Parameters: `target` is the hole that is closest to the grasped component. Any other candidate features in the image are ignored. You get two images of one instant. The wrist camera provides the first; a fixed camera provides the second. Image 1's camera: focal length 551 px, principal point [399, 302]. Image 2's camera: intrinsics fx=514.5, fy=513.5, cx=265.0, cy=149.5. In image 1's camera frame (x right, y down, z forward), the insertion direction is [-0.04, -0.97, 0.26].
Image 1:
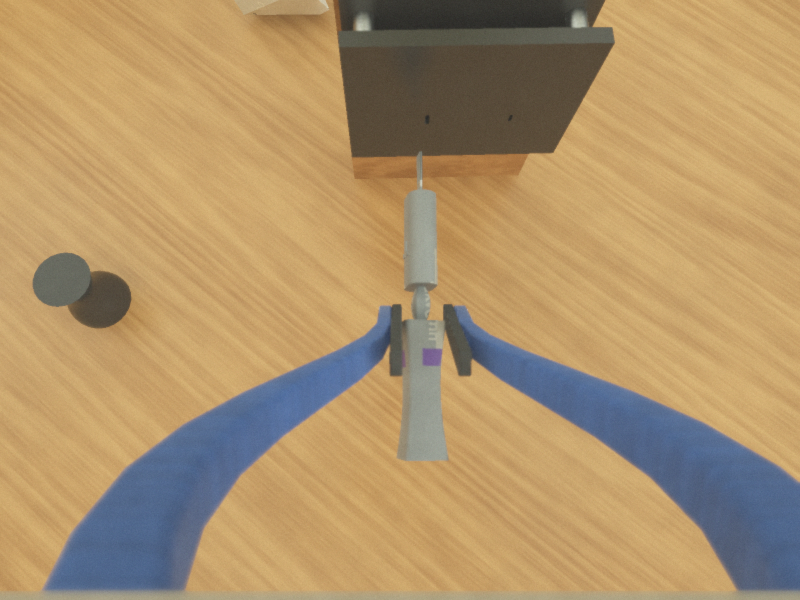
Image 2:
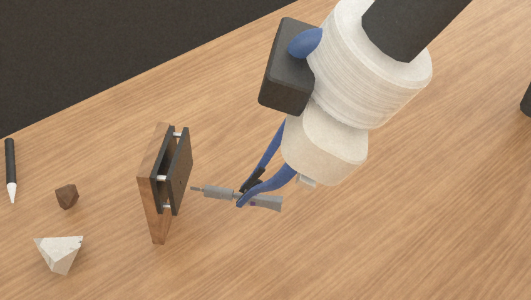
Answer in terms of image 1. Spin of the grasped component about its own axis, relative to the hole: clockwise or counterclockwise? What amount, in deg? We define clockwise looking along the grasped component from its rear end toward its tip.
Can't tell exactly from this view: somewhere between 30° clockwise and 0°. A closer look or another angle would help.

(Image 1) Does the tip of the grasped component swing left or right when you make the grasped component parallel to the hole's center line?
Left

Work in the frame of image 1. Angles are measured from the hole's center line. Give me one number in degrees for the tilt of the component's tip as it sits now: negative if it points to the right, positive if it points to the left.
-2°

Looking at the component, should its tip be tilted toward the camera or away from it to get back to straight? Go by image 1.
away

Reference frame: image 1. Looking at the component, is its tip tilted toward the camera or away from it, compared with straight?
toward

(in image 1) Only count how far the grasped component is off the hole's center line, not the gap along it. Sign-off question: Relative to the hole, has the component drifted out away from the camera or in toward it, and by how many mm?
Out away from the camera, 2.5 mm

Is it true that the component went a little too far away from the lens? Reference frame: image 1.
Yes

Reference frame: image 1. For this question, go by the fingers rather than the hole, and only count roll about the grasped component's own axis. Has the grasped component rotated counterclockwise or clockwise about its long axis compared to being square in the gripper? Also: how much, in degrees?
Can't tell exactly from this view: somewhere between 38° clockwise and 7° clockwise. I'd look again from closer, or from another side.

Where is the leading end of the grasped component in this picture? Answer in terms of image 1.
[419, 154]

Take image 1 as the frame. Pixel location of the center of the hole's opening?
[427, 119]

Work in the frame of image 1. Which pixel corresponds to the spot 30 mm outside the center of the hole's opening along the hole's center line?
[433, 222]

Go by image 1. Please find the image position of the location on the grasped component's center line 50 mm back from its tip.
[420, 337]

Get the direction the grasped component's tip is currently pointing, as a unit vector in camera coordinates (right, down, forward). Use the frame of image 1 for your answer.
[0.00, -0.98, 0.20]

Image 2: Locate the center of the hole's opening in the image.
[180, 182]

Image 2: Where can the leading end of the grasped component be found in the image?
[190, 187]

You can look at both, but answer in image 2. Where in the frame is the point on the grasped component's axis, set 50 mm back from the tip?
[247, 198]

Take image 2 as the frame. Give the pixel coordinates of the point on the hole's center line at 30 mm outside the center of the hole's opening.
[215, 186]

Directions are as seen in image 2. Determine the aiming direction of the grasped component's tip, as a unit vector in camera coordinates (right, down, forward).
[-0.98, -0.17, 0.07]

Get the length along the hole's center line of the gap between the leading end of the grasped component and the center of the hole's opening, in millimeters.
8.8 mm

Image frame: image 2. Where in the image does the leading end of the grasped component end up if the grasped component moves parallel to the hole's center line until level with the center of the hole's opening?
[180, 186]

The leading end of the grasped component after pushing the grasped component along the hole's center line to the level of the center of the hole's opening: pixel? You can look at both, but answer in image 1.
[417, 125]

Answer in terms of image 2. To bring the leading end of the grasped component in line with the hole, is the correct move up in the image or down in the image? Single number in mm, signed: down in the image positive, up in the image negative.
-3.6

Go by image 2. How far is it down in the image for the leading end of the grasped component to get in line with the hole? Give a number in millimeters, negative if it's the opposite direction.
-3.6

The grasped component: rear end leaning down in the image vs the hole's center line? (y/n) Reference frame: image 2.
Yes

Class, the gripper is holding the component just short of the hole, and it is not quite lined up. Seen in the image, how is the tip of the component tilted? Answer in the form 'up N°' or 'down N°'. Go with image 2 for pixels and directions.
up 4°
